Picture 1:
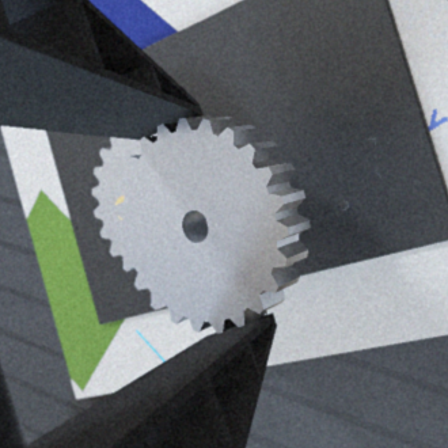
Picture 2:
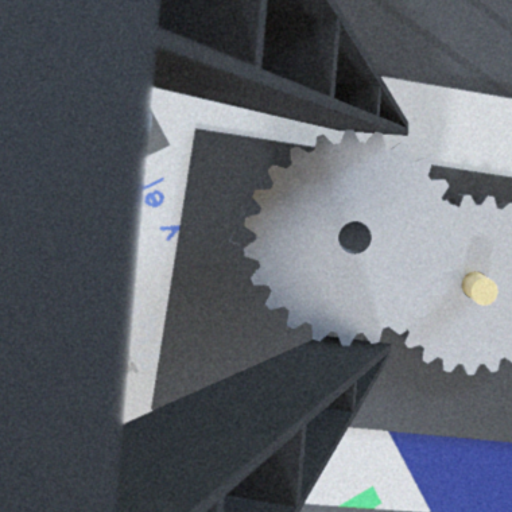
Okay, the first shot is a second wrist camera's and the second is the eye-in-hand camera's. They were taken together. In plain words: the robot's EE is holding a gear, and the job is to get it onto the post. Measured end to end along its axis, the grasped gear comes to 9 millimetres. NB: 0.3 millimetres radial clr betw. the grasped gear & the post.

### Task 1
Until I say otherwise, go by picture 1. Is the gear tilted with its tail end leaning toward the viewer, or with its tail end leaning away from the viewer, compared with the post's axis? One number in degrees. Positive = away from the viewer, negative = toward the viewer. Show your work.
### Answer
If it were straight, the gear would be seen about 38° from end-on
It's seen about 38° from end-on
Its tail end leans 38 - 38 = 0°
Answer: 0
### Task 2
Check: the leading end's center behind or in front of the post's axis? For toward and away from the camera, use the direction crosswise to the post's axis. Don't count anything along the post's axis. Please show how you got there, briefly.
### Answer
Picture 1: leading end at (219,219), post at (124,208)
Picture 2: leading end at (353,234), post at (484,291)
Let g be the gap along the axis, d the offset away from picture 1's camera, and s the offset downward in picture 1
s ≈ 8.5 mm
In picture 1 it looks -21.0 mm out along the axis: 0.7 g + 0.72 d - 0.02 s = -21.0
In picture 2 it looks -33.9 mm out along the axis: 0.26 g + 0.88 d - 0.39 s = -33.9
Solving: g = 8.6 mm, d = -37.3 mm
Answer: In front
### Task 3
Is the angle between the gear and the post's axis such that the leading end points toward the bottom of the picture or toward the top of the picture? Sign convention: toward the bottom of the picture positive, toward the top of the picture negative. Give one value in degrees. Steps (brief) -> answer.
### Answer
Leading end at (219,219)
10 mm back along its center line: (193,227)
If it were straight, that would be at (193,227)
The difference has a component of 0.0 px toward the bottom of the picture
At about 4.39 px/mm, that's 0.0 / 4.39 = 0.0 mm
Its tail end leans asin(0.0 / 10) = 0° that way
Answer: 0
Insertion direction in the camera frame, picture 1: [0.51, -0.10, 0.85]
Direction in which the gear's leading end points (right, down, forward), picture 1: [0.51, -0.10, 0.85]
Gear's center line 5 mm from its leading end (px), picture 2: (354,236)
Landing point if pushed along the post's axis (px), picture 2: (351,231)
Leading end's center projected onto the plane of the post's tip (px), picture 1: (238,214)
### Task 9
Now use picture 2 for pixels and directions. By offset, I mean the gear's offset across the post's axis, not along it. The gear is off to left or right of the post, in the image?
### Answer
Left
